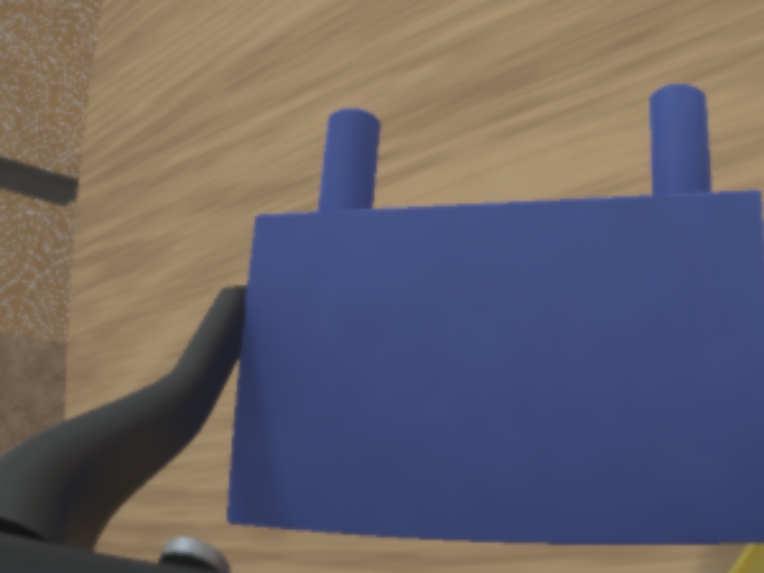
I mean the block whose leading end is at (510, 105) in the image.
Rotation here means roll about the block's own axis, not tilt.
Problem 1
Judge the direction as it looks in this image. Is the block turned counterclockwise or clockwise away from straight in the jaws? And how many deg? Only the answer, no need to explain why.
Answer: counterclockwise, 10 degrees
